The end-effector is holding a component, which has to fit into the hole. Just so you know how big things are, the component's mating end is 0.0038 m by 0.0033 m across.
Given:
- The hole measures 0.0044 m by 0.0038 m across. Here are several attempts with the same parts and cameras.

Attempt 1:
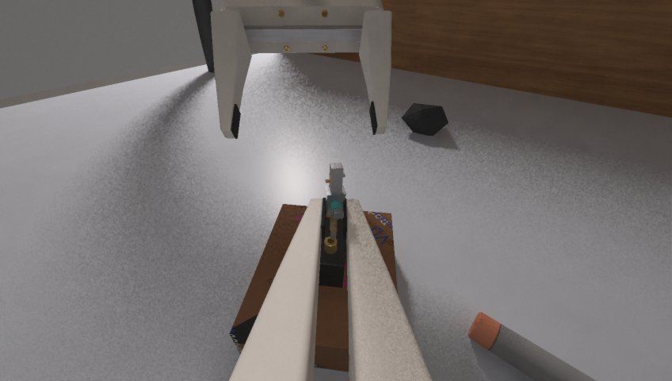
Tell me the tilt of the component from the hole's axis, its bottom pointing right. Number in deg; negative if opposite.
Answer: -1
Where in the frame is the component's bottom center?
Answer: (333, 237)
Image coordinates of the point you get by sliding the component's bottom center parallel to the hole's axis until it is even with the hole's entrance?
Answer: (333, 240)
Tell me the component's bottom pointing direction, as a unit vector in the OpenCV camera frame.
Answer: [-0.04, 0.86, 0.51]

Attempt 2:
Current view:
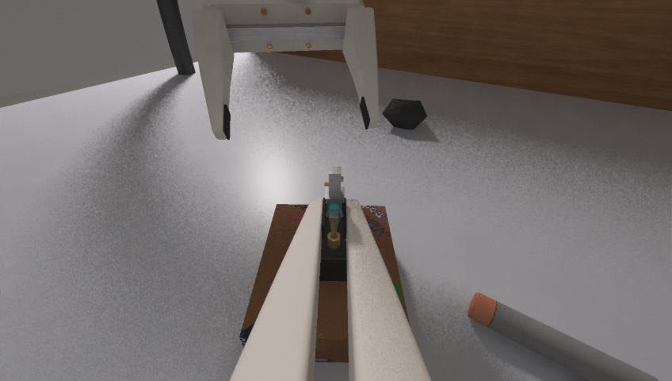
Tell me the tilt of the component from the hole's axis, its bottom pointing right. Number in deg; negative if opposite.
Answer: 0
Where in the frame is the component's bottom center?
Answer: (333, 235)
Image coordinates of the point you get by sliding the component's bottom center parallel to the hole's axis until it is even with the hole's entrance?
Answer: (333, 235)
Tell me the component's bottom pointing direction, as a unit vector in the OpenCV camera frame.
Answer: [-0.02, 0.78, 0.62]

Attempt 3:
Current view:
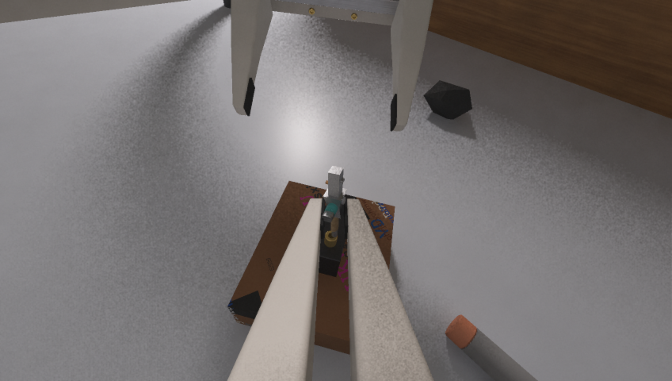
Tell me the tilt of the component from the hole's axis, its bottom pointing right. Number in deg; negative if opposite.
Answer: 7
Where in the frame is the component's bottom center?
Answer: (334, 235)
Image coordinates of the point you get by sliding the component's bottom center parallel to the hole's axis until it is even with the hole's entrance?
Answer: (334, 237)
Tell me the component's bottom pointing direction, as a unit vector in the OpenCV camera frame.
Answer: [-0.02, 0.78, 0.62]
